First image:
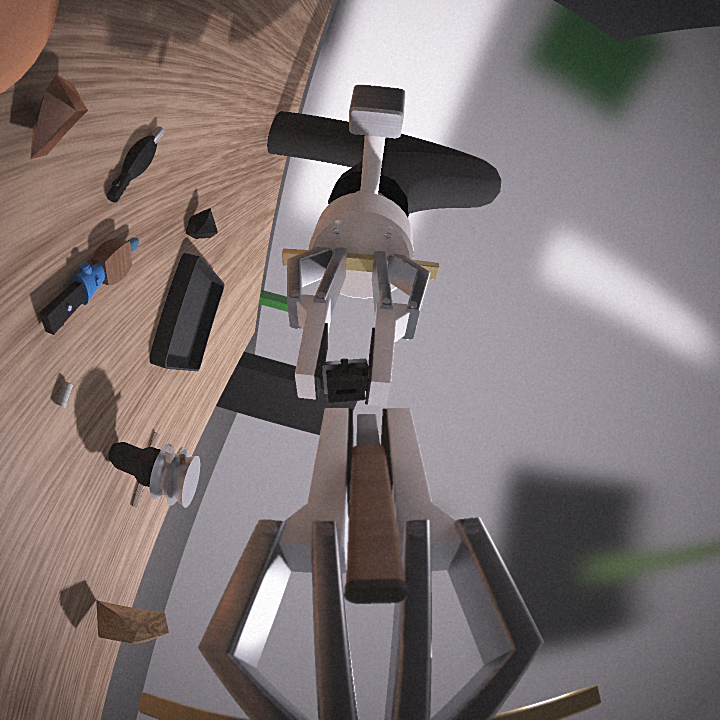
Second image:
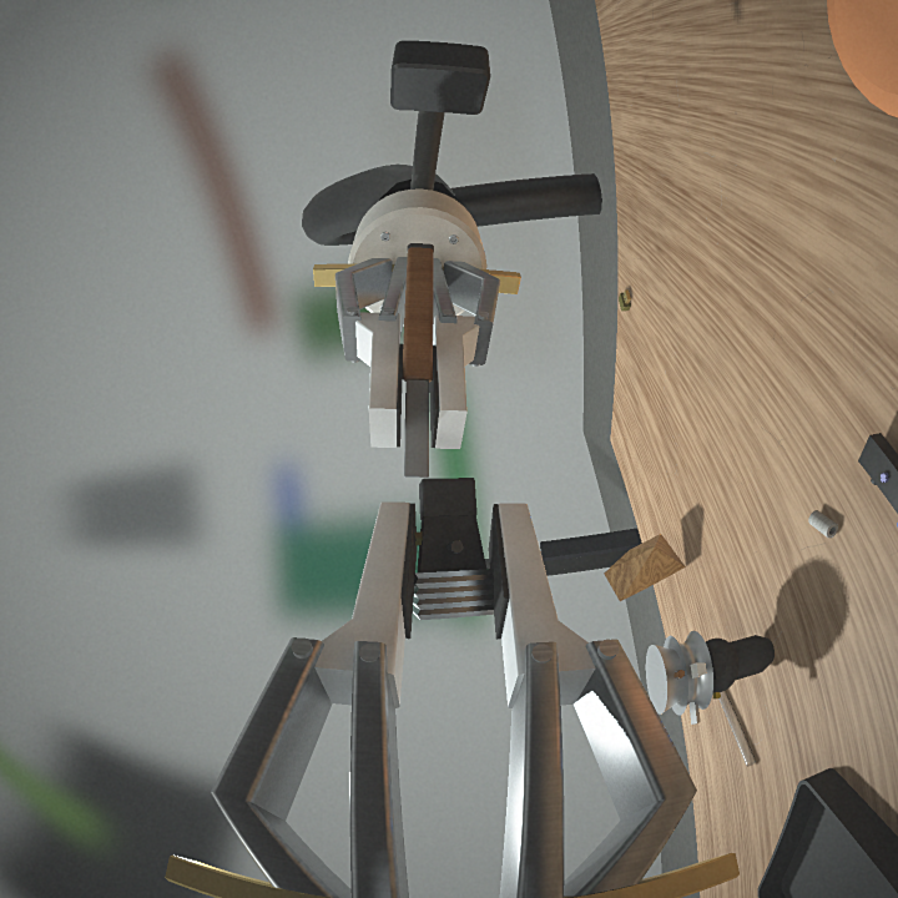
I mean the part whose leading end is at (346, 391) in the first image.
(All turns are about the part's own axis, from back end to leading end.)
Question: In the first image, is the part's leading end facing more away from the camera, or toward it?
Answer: toward

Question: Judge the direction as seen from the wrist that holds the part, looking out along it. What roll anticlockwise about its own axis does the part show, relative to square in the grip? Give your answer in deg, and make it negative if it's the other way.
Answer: -9.7

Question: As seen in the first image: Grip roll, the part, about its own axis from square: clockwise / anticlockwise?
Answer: anticlockwise

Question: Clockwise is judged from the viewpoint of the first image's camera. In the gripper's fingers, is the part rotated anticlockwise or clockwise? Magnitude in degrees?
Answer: anticlockwise, 9.7°
